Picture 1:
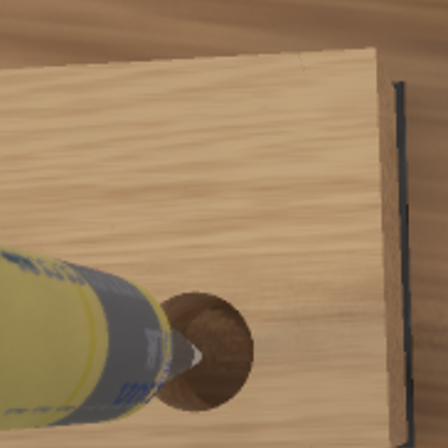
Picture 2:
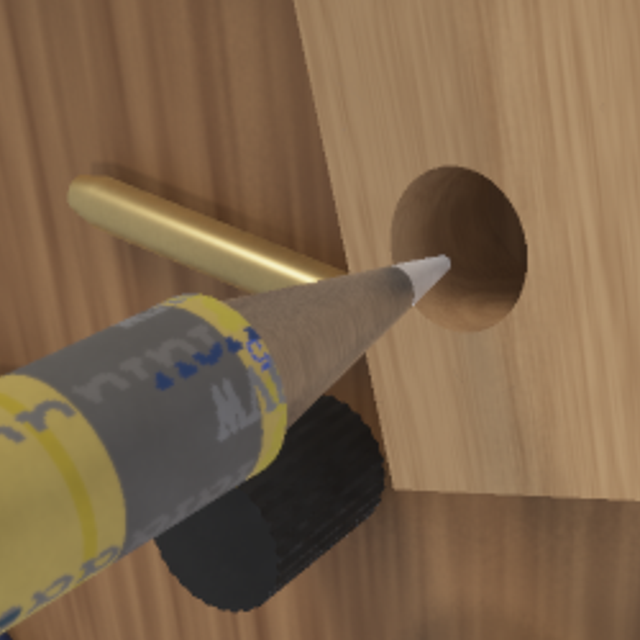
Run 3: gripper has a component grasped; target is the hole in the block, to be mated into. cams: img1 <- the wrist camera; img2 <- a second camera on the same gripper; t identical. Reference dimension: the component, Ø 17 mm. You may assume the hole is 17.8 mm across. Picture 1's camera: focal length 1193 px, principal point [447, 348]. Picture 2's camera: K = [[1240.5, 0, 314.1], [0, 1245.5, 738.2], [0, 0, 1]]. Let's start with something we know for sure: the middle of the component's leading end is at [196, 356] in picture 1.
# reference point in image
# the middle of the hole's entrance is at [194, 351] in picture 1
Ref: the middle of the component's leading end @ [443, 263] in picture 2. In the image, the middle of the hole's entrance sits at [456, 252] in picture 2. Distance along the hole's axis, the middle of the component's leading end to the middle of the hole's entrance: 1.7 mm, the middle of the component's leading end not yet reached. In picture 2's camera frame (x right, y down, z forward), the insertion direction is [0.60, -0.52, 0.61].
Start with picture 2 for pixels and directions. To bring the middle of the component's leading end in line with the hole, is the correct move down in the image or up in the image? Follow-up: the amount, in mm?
0.4 mm up

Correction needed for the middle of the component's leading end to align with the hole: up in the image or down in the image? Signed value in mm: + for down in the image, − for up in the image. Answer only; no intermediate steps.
-0.4

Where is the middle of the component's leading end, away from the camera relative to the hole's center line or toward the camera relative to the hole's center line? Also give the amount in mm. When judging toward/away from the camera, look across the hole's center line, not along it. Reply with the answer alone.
1.0 mm away
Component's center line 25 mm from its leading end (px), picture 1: [140, 351]
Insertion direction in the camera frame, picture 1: [0.07, 0.03, 1.00]
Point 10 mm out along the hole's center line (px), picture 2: [406, 279]
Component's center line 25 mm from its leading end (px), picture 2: [307, 337]
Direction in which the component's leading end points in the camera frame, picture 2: [0.60, -0.52, 0.61]
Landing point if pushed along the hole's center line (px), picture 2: [451, 259]
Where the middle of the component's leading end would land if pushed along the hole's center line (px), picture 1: [199, 356]
